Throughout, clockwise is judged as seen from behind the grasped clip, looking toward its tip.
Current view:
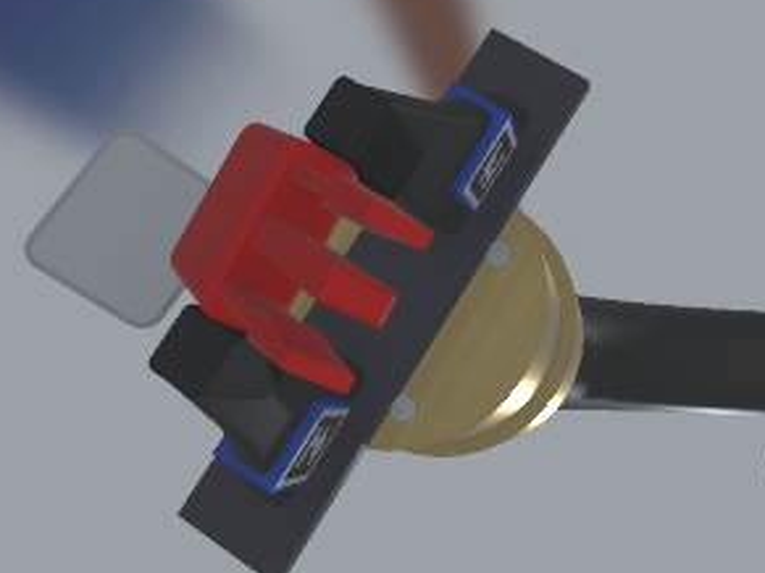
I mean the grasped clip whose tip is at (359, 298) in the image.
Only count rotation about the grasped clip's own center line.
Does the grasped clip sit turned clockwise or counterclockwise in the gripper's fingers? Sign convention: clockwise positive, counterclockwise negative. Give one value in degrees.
+4
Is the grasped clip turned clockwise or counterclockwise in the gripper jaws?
clockwise
